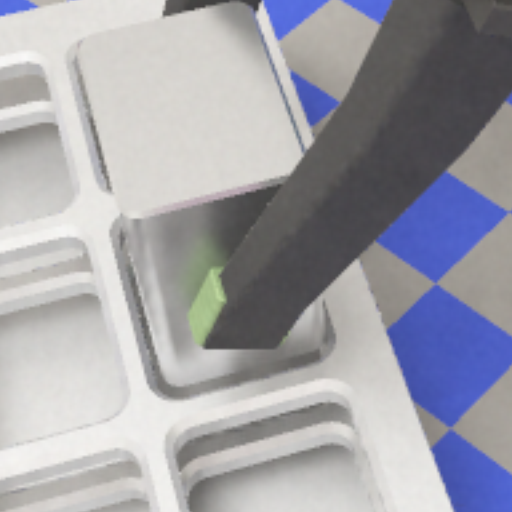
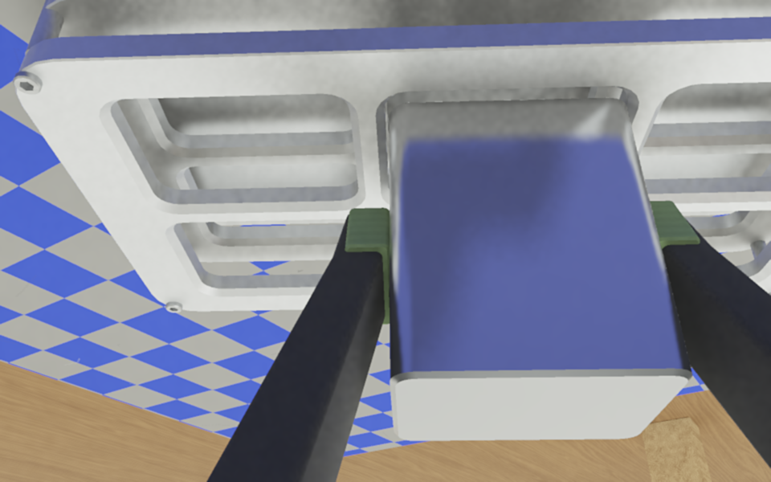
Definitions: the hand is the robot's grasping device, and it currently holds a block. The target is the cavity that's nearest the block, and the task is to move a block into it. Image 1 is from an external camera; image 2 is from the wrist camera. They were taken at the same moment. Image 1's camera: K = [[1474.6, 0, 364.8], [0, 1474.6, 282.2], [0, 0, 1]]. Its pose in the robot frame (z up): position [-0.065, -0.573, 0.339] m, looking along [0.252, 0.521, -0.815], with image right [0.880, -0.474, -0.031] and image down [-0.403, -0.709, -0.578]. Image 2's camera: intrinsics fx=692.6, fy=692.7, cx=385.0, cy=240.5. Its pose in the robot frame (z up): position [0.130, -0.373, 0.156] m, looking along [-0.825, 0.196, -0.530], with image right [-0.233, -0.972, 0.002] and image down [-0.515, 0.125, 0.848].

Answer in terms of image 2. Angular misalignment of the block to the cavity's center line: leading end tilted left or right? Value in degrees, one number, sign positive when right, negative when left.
0
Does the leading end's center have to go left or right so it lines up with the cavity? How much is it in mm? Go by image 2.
0 mm
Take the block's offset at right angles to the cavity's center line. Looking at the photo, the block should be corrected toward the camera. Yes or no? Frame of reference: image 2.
No
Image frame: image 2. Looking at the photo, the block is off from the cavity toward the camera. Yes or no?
Yes
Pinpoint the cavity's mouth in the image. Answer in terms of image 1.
(219, 283)
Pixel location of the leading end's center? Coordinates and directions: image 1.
(222, 282)
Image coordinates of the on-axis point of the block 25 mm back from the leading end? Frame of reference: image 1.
(210, 218)
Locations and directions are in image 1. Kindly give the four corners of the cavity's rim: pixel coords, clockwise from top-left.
(113, 218), (273, 178), (333, 352), (160, 399)
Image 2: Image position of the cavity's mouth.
(499, 154)
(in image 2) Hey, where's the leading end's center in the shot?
(499, 153)
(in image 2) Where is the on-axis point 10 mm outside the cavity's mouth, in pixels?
(502, 187)
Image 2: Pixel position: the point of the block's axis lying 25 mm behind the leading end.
(509, 240)
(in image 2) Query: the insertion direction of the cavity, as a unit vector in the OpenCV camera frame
[0.00, -0.85, 0.53]
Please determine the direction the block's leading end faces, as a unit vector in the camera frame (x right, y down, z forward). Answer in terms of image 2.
[0.00, -0.85, 0.53]
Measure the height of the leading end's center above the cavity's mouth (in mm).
0
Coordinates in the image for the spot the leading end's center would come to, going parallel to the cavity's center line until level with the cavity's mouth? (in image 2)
(499, 153)
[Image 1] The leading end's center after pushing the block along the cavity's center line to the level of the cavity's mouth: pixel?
(222, 282)
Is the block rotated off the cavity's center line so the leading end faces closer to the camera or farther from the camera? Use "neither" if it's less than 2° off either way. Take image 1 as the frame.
neither
